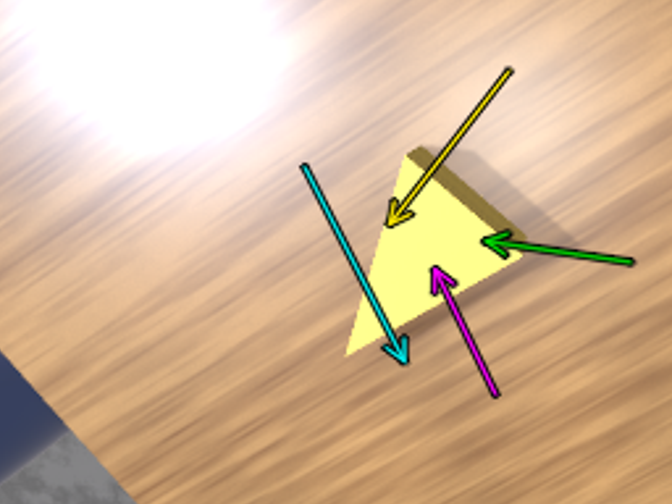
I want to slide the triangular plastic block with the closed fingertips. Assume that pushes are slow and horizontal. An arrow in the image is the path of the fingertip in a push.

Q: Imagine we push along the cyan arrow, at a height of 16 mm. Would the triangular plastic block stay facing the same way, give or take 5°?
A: No.
